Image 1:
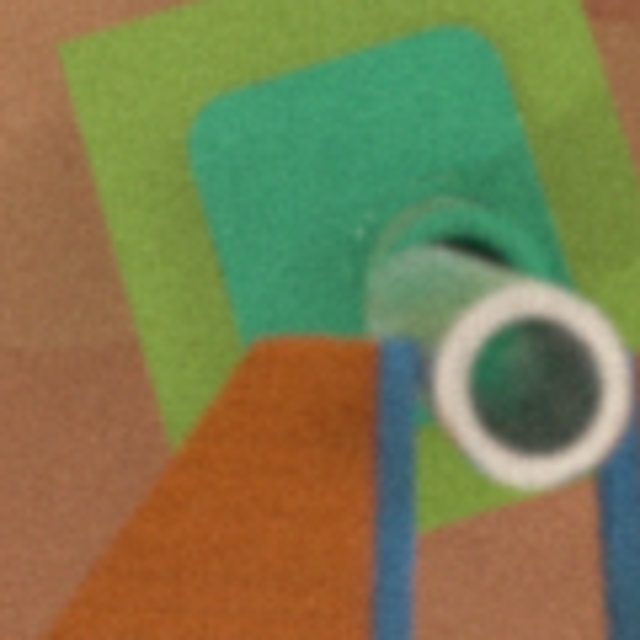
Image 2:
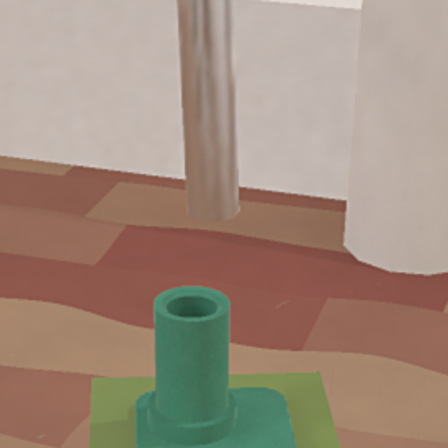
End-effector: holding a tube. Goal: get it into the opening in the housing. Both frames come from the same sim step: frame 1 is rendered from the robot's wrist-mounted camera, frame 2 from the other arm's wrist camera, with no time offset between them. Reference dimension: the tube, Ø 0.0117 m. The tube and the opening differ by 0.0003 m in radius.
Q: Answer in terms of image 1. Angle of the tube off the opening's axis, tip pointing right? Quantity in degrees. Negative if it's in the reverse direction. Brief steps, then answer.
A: Tip at (429, 312)
50 mm back along its center line: (499, 361)
If it were straight, that would be at (470, 376)
The difference has a component of 29.5 px right
At about 14.8 px/mm, that's 29.5 / 14.8 = 2.0 mm
Its rear end leans asin(2.0 / 50) = 2° that way, so its tip points left
So: -2

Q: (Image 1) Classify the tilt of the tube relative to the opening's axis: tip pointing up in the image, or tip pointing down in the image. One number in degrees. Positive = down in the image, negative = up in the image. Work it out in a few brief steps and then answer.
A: Tip at (429, 312)
50 mm back along its center line: (499, 361)
If it were straight, that would be at (470, 376)
The difference has a component of 14.6 px up in the image
At about 15.33 px/mm, that's 14.6 / 15.33 = 1.0 mm
Its rear end leans asin(1.0 / 50) = 1° that way, so its tip points down in the image
So: 1

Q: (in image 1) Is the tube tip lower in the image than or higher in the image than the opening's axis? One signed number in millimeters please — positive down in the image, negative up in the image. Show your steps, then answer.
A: Tip at (429, 312), opening at (464, 296)
Gap along the axis ≈ 23.7 mm
Pushed straight in, it lands at (416, 292)
Its miss has a component of 4.0 px up in the image
Scale that way ≈ 10.09 px/mm
Offset = 4.0 / 10.09 = 0.4 mm
So: -0.4
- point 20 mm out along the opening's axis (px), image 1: (480, 313)
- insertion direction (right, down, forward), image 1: [-0.01, 0.17, 0.98]
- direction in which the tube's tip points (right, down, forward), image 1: [-0.05, 0.19, 0.98]
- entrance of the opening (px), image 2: (192, 303)
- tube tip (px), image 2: (213, 211)
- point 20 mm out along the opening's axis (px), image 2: (192, 223)
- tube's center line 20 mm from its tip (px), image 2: (210, 123)
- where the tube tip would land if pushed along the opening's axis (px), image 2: (212, 306)
